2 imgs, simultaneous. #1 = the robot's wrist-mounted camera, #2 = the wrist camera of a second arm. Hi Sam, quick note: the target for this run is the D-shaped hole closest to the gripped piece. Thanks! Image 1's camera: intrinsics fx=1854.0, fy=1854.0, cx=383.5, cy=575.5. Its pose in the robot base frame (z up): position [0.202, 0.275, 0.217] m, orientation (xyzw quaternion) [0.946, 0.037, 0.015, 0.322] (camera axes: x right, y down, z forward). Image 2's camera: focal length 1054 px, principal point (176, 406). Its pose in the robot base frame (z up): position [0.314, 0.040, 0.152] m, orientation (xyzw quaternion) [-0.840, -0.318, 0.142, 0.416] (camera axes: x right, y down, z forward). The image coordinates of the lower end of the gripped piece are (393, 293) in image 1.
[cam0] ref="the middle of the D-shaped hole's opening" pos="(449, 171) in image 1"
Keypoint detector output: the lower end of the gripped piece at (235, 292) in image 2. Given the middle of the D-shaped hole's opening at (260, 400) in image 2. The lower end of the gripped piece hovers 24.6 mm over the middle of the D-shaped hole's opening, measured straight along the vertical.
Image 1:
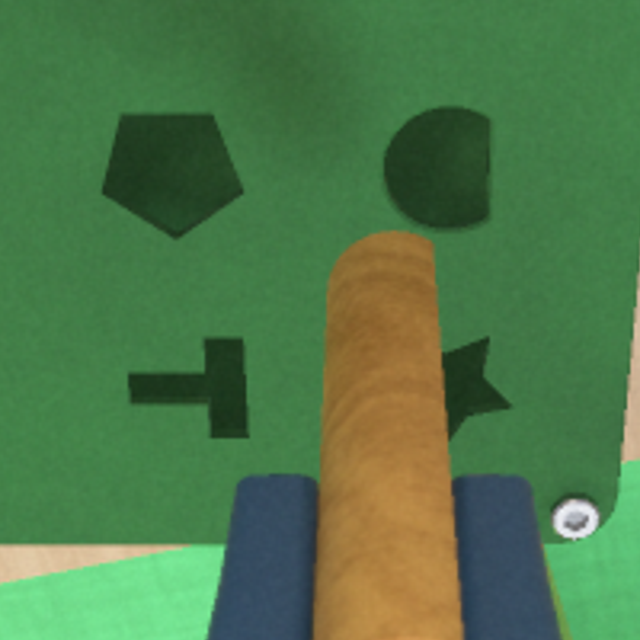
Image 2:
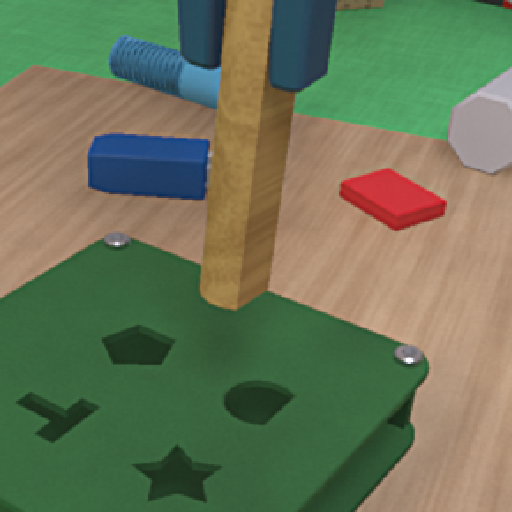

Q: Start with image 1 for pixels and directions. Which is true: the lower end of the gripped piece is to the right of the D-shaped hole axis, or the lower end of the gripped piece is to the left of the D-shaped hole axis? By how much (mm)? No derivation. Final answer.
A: left, 6.6 mm
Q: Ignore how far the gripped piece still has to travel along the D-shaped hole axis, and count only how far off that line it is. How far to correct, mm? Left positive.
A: -6.6 mm
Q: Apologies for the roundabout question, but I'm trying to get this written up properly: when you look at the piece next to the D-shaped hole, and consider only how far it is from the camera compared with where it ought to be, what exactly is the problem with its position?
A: It's too far from the camera
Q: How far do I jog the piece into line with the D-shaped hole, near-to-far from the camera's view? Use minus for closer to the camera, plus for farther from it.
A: -1.9 mm
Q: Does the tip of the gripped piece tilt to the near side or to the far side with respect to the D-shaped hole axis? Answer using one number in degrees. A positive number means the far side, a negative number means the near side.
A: 4
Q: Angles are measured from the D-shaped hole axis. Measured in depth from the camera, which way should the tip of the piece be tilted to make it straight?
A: Toward the camera
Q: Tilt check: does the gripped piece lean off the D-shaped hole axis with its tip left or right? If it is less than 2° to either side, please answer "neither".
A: neither
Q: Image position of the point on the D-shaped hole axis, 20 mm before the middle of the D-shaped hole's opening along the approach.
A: (455, 253)
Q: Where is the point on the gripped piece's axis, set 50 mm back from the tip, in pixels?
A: (401, 552)
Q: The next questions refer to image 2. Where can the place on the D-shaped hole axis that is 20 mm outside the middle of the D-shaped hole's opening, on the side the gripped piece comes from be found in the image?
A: (268, 318)
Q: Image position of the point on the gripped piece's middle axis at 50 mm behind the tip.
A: (267, 24)
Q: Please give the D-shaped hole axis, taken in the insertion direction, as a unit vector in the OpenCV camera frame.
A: [-0.03, 0.79, 0.61]
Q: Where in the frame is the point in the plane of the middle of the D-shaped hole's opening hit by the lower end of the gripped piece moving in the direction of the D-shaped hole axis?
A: (228, 394)
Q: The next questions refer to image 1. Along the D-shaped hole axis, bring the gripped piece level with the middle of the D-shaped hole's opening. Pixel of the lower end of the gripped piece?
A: (392, 188)
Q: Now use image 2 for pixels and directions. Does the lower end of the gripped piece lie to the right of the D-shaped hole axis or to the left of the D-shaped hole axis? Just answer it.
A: left
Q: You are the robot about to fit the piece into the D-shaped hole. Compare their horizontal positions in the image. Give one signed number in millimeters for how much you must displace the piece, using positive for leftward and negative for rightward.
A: -6.7 mm
